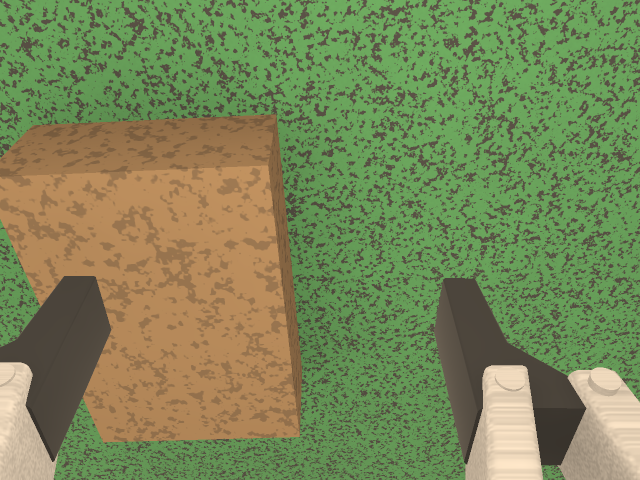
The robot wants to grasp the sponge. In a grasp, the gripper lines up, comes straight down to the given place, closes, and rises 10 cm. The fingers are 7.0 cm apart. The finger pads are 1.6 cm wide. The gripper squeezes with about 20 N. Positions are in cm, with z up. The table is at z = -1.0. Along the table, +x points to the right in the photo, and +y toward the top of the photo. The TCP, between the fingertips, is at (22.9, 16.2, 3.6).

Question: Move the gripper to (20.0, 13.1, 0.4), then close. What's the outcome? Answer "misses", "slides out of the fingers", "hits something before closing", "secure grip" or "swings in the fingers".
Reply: secure grip

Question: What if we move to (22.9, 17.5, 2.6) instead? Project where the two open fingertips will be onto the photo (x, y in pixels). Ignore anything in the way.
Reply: (104, 229) and (438, 231)

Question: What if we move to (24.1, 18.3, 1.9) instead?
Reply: (161, 176) and (492, 178)
